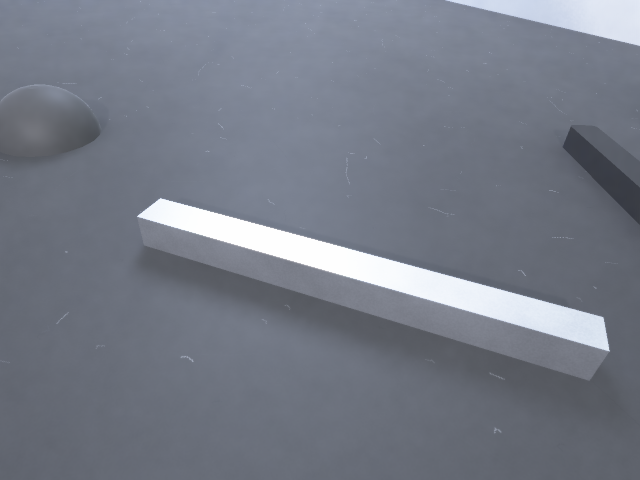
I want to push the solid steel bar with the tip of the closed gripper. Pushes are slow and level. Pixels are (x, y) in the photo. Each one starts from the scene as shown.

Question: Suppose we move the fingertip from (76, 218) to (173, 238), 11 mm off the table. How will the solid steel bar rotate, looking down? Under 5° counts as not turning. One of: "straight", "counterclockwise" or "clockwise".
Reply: straight

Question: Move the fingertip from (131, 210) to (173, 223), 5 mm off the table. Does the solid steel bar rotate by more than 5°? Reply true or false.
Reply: false

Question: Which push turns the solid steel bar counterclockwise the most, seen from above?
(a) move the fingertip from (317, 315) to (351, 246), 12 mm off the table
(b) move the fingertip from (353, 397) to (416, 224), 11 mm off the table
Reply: (b)
